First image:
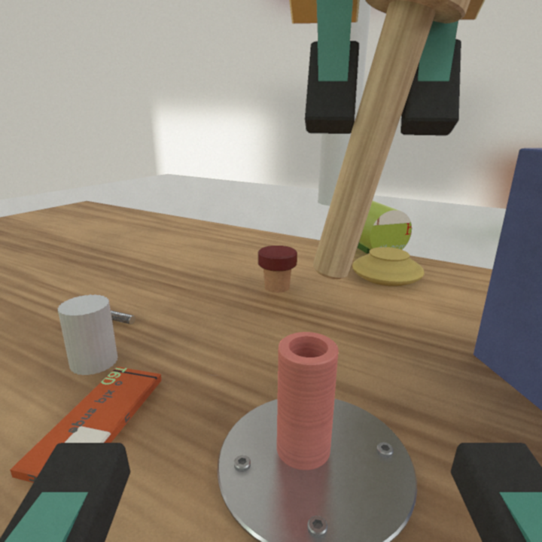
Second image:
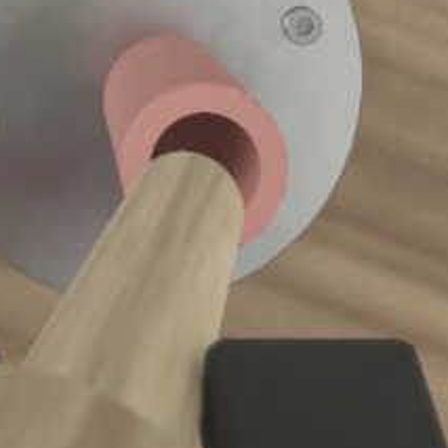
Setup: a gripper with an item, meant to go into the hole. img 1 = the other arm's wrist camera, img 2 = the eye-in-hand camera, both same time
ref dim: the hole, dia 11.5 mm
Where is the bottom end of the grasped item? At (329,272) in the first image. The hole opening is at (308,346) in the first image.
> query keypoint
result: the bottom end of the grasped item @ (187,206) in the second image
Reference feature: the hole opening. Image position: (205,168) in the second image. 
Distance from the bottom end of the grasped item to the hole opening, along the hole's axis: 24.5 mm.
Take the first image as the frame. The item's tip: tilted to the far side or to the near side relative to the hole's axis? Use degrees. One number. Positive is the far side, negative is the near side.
1

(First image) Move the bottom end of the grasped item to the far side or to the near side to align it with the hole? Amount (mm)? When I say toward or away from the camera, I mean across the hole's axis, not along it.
2.9 mm to the far side

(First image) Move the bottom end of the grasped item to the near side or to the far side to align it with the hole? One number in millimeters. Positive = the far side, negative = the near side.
2.9

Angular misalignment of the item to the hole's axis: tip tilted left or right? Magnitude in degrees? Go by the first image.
13° left
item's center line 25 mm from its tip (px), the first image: (358,178)
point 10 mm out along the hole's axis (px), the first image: (309,315)
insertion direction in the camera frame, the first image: [-0.01, 0.93, 0.36]
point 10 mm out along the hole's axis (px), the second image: (218,194)
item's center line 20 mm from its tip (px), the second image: (155,284)
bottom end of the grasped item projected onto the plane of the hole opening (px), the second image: (160,141)
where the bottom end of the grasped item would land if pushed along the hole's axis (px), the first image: (323,353)
